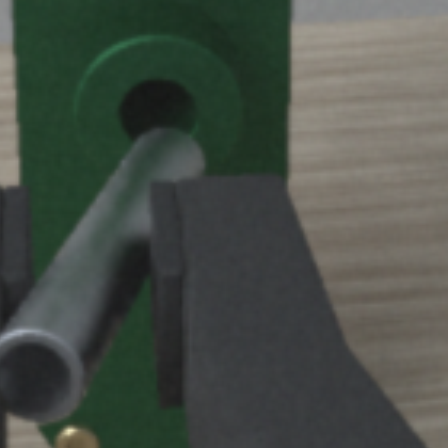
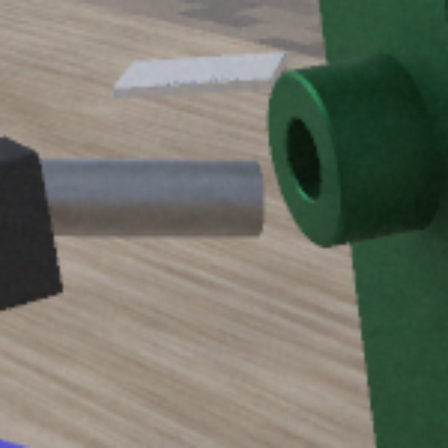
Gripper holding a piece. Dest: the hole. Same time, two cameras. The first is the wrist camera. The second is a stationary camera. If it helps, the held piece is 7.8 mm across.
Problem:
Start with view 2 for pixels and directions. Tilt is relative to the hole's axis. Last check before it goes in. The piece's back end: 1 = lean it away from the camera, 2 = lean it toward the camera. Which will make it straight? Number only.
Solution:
2
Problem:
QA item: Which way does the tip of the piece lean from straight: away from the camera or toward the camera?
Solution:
The tip leans 7.8° toward the camera.
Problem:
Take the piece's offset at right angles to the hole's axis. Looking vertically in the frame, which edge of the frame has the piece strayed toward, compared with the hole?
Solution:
The bottom edge
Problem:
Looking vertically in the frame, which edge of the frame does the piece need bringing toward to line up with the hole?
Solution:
The top edge
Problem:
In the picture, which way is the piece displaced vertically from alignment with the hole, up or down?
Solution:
Down
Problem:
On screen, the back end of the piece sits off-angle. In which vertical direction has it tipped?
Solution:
Up
